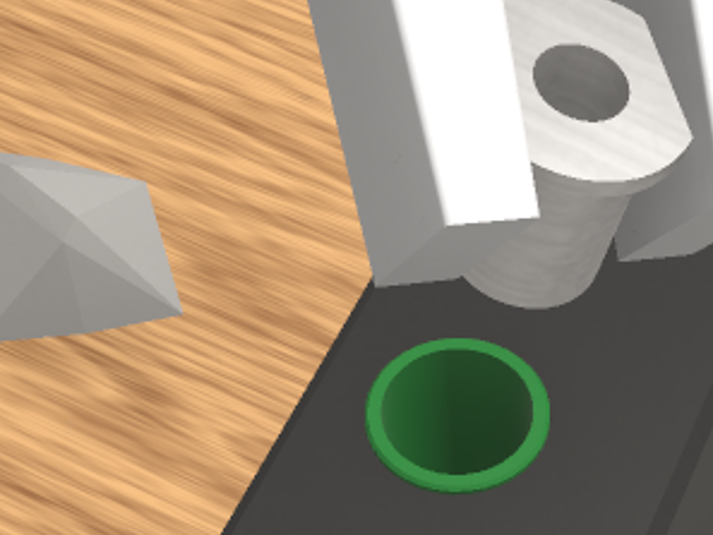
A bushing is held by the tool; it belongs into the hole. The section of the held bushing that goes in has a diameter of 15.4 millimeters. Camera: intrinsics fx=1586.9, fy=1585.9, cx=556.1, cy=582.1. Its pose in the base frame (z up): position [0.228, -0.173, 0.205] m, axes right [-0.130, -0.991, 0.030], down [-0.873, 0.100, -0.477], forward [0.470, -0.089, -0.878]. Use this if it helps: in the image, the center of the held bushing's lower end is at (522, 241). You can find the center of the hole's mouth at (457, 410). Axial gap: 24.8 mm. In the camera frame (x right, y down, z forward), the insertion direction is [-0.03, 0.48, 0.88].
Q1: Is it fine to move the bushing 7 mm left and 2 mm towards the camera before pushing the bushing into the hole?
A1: Not yet. Swing the bushing's top 13° left and 2° away from the camera, pivoting on its lower end. Then make that move, and push it straight in.
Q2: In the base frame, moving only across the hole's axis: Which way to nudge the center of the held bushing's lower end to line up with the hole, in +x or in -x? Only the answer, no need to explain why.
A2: -x
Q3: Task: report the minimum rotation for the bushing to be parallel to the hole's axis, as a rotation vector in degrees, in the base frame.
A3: [-12, 4, 0]
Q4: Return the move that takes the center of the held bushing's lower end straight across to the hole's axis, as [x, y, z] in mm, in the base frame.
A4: [-1.6, 7.0, 0.0]
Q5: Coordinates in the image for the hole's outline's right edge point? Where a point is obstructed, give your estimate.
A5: (533, 409)
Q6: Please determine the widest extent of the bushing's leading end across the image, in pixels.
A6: 162 px
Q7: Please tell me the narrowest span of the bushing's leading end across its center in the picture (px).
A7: 124 px
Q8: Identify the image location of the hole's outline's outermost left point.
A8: (380, 411)
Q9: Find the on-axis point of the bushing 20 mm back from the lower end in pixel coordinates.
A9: (576, 95)
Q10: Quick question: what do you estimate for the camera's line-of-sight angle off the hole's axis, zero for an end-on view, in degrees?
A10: 35°
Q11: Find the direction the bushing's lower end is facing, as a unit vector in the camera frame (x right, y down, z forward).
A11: [-0.25, 0.43, 0.87]
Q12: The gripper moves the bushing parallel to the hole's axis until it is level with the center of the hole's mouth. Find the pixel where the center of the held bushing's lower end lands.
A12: (519, 392)
